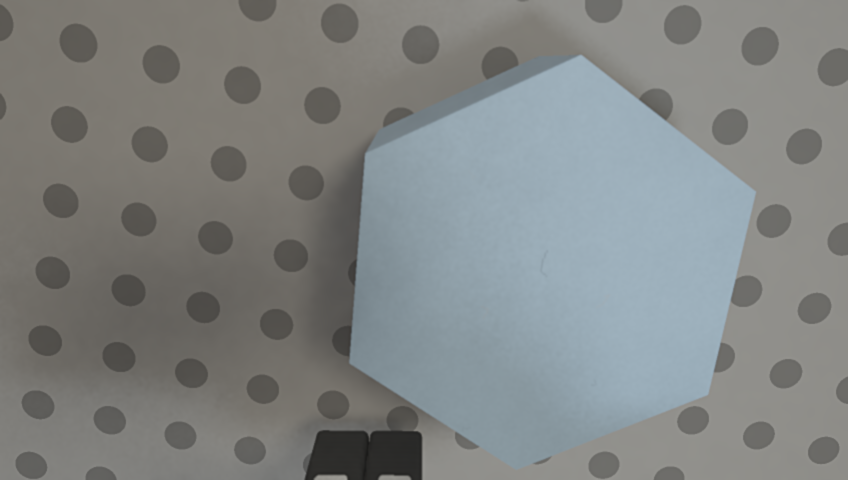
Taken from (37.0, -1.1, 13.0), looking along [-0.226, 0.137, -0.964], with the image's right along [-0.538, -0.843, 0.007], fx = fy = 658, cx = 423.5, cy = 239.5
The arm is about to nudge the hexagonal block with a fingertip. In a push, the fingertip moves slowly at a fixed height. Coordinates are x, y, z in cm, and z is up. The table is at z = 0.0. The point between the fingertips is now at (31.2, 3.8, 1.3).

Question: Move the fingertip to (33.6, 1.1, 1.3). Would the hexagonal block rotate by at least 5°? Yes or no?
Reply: Yes
